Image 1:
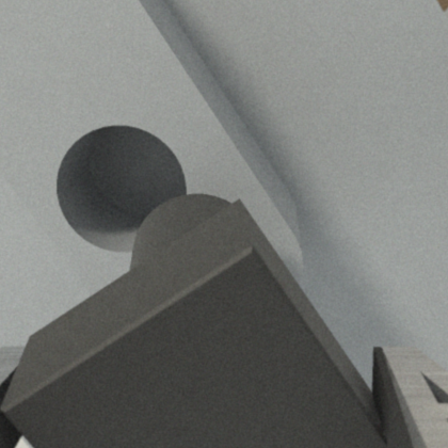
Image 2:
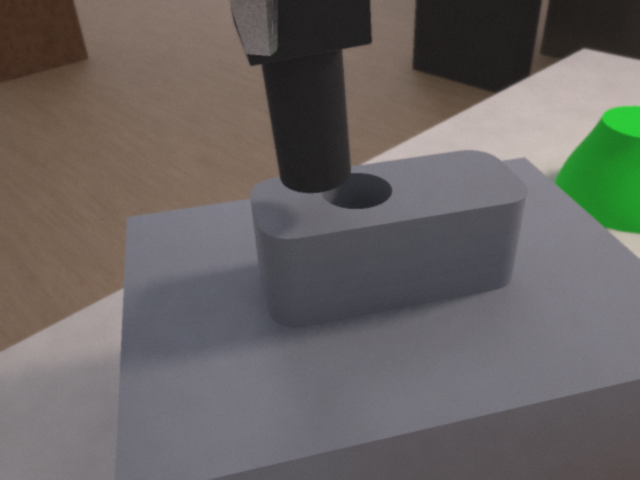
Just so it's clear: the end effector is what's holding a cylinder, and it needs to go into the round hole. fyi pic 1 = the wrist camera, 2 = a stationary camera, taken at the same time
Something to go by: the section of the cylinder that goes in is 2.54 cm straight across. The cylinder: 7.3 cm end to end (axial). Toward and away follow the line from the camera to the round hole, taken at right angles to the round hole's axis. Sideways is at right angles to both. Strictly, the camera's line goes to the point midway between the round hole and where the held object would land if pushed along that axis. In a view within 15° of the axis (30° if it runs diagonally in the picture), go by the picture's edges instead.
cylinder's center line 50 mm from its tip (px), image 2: (298, 33)
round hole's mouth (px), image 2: (356, 190)
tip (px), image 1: (197, 256)
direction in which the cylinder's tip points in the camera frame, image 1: [-0.10, -0.29, 0.95]
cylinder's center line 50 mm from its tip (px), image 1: (204, 361)
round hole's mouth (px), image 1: (121, 190)
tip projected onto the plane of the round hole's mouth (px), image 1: (202, 235)
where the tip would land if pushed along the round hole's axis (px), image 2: (317, 208)
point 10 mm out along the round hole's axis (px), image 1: (113, 200)
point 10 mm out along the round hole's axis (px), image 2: (356, 167)
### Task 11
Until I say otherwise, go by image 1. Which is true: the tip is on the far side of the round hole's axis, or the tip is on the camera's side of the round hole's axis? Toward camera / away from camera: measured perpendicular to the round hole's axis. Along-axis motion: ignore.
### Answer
far side
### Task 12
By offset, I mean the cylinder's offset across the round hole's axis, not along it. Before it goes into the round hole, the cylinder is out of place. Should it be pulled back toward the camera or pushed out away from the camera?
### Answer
Pulled back
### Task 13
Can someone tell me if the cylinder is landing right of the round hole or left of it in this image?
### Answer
It's landing right of it.
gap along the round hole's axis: 15 mm
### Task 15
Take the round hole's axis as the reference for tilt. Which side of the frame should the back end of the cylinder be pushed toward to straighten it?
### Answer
Left
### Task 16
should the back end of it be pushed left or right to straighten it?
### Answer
left
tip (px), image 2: (315, 172)
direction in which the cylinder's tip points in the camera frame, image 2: [0.08, 0.76, 0.64]
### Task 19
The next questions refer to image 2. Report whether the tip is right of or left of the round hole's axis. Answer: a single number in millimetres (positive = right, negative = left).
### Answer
-15
